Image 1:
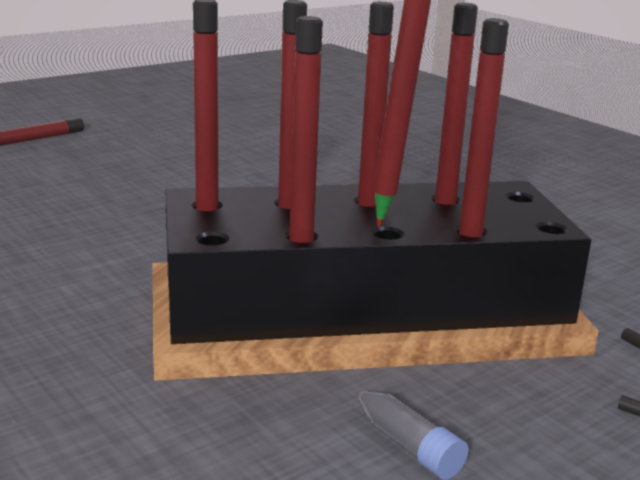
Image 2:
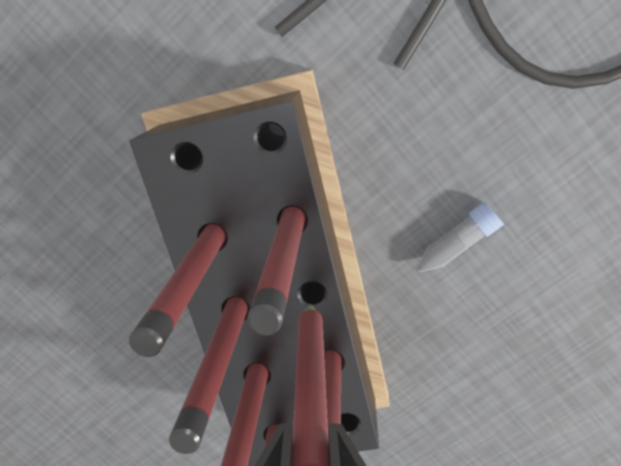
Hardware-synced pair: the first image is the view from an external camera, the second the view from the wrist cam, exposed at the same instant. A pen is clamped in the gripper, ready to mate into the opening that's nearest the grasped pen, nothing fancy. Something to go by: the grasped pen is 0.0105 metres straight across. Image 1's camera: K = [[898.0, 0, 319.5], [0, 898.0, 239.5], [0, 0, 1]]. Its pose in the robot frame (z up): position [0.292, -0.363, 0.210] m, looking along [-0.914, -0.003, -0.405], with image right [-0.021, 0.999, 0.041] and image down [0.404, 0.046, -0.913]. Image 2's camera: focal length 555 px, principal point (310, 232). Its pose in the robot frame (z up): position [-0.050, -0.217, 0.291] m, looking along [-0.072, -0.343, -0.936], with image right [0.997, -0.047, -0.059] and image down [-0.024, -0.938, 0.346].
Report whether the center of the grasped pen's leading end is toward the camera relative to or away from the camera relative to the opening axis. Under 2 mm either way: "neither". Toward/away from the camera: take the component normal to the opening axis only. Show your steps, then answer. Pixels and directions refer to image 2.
Image 2: leading end at (310, 305), opening at (312, 294)
Image 1: leading end at (378, 226), opening at (387, 233)
Let g be the gap along the axis, d the offset away from image 2's camera, and s the offset to the right in image 2
s ≈ -0.3 mm
In image 2 it looks 4.9 mm out along the axis: 0.45 g + 0.89 d = 4.9
In image 1 it looks 2.7 mm out along the axis: 0.92 g + 0.03 d - 0.39 s = 2.7
Solving: g = 2.7 mm, d = 4.2 mm
=> away
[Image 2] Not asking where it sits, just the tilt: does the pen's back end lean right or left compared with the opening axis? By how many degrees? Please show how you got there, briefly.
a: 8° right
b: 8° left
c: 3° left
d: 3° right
Leading end at (310, 305)
50 mm back along its center line: (310, 355)
If it were straight, that would be at (302, 365)
The difference has a component of 6.4 px right
At about 2.59 px/mm, that's 6.4 / 2.59 = 2.5 mm
Its back end leans asin(2.5 / 50) = 3° that way, so its leading end points left
=> d
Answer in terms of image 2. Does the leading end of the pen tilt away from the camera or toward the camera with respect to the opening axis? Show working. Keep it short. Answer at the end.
Leading end at (310, 305)
50 mm back along its center line: (310, 355)
If it were straight, that would be at (302, 365)
The difference has a component of 10.1 px toward the camera
At about 2.22 px/mm, that's 10.1 / 2.22 = 4.5 mm
Its back end leans asin(4.5 / 50) = 5° that way, so its leading end points away from the camera
=> away
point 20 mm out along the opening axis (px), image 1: (391, 190)
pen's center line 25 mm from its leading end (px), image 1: (387, 173)
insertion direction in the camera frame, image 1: [-0.04, 0.91, 0.40]
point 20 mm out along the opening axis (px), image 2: (309, 315)
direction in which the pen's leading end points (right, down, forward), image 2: [0.00, -0.27, 0.96]
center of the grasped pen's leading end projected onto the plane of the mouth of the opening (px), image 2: (310, 302)
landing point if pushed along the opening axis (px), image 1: (378, 231)
